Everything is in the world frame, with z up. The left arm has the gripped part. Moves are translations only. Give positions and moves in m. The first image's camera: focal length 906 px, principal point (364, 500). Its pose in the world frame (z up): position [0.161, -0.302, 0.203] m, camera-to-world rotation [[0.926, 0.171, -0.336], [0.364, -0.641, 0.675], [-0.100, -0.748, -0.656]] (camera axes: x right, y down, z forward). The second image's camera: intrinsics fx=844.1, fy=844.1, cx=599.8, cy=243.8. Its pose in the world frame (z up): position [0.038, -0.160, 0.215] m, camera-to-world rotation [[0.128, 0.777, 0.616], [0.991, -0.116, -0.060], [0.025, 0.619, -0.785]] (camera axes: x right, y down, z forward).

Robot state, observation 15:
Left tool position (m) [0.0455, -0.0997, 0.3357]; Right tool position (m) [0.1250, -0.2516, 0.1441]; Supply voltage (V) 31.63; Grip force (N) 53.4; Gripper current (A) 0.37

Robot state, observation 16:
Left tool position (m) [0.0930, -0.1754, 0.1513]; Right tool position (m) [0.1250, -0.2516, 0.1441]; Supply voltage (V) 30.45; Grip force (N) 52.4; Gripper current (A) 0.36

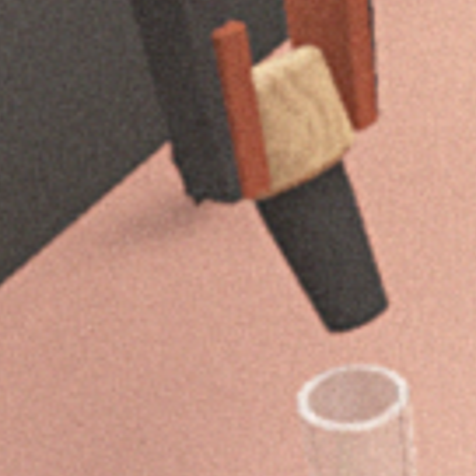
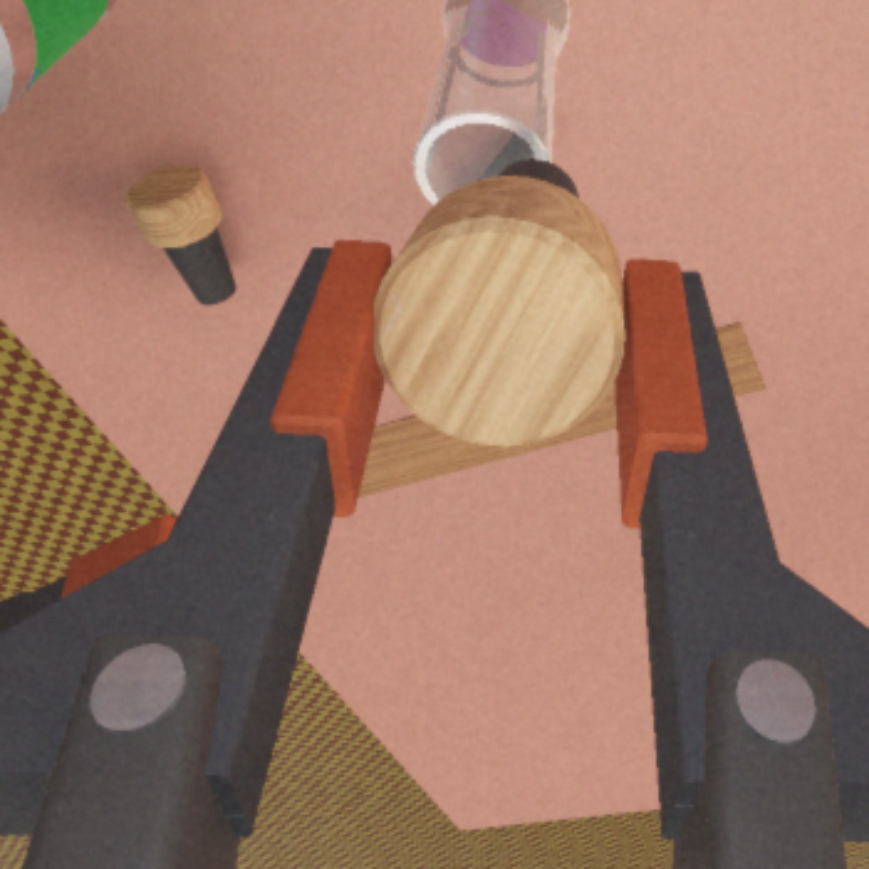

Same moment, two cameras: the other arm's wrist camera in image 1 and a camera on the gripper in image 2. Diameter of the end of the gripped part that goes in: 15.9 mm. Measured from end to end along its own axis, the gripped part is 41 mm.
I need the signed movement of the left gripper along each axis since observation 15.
[0.0475, -0.0757, -0.1844]
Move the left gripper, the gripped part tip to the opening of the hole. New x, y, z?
[0.0941, -0.1835, 0.1403]
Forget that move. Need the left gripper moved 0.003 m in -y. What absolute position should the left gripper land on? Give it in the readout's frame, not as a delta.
[0.0930, -0.1784, 0.1513]
